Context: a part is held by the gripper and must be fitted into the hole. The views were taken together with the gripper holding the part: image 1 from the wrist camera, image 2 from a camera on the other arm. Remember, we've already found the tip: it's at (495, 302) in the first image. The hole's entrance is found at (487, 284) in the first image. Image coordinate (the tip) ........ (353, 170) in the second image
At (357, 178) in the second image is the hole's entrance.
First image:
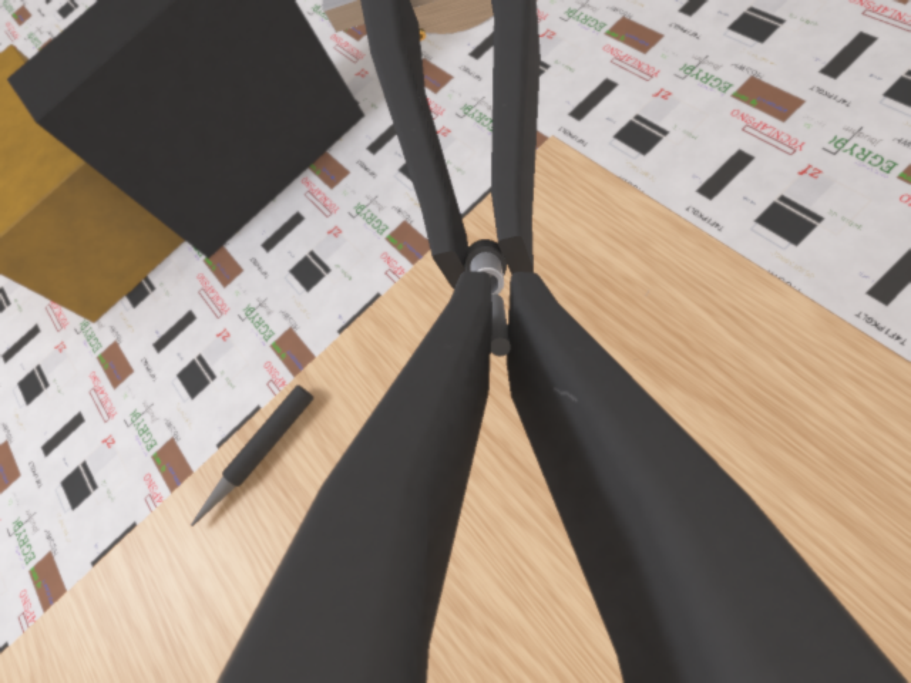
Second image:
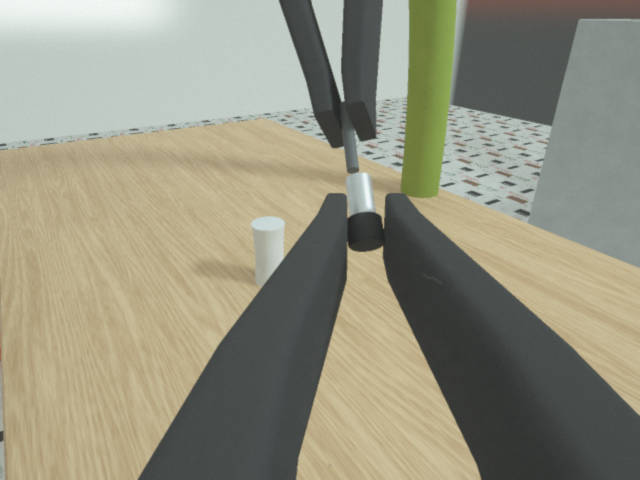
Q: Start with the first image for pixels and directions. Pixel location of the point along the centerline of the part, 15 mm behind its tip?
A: (497, 324)
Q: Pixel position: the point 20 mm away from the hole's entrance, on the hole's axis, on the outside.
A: (490, 311)
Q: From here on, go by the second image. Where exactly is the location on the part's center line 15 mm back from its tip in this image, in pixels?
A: (348, 134)
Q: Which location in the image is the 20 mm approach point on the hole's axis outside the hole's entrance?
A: (351, 128)
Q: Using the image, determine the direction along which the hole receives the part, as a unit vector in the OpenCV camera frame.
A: [0.08, 0.92, -0.38]
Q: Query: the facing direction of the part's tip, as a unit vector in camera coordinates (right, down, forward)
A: [0.08, 0.92, -0.38]
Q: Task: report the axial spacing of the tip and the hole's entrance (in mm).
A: 5.2
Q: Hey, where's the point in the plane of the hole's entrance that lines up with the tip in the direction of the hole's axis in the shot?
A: (354, 183)
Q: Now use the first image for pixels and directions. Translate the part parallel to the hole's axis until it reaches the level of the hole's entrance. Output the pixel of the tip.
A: (494, 295)
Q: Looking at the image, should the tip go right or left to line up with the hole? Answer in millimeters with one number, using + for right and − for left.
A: -1.4
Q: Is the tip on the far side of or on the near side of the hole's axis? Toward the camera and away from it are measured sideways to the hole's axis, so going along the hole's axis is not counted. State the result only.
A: far side
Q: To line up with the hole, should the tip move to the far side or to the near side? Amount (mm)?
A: 3.2 mm to the near side
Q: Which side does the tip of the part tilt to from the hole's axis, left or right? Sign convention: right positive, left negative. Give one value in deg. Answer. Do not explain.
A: 0
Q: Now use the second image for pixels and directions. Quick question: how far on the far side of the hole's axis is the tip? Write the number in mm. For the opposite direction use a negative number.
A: +3.2
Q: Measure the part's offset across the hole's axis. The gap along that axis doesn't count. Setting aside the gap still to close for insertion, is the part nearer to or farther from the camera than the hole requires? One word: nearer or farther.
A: farther
